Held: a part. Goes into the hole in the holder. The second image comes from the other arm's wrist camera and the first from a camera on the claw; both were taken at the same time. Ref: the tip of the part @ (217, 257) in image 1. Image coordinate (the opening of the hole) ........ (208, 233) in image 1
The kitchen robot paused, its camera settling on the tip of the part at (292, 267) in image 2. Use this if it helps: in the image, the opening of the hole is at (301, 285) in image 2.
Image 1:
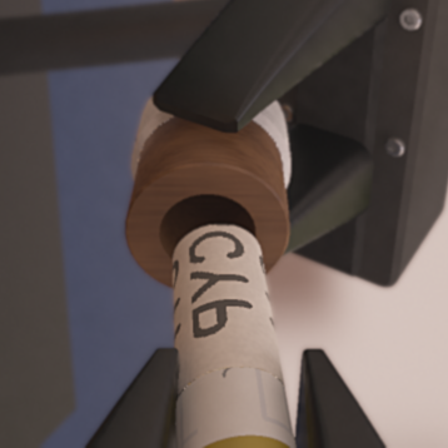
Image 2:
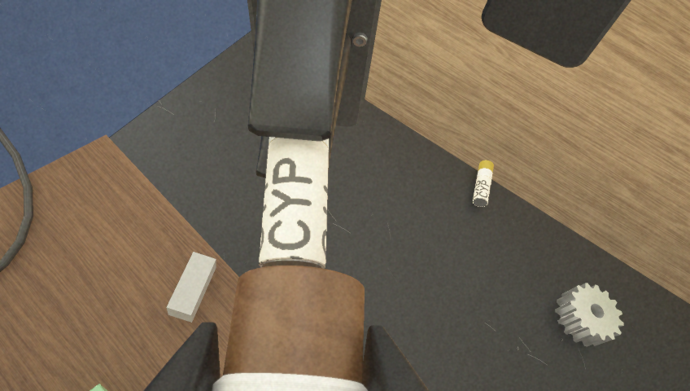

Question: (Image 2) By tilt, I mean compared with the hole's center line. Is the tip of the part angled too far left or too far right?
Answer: Too far right
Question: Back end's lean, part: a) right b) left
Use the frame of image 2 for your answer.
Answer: b
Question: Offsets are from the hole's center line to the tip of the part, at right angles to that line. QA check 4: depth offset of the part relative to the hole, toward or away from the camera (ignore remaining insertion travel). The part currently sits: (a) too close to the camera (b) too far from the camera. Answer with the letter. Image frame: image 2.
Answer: a
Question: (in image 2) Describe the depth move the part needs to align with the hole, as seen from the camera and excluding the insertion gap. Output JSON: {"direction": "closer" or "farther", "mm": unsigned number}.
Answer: {"direction": "farther", "mm": 1.5}
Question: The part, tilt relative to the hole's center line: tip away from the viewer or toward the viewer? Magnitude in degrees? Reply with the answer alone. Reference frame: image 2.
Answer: Away, 5°
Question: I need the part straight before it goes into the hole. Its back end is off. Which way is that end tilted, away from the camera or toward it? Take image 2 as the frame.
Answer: Toward the camera.
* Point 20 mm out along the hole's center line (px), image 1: (203, 319)
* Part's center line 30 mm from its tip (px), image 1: (232, 413)
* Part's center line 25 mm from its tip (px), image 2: (297, 163)
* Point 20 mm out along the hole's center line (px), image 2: (309, 202)
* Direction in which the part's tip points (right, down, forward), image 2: [-0.01, 0.92, -0.39]
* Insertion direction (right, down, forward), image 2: [-0.05, 0.88, -0.47]
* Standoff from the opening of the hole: 3.3 mm
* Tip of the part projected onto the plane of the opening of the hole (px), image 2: (290, 282)
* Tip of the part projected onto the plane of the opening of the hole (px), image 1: (217, 245)
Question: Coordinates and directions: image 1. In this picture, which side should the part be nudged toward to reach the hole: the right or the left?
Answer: It should be nudged toward the left.
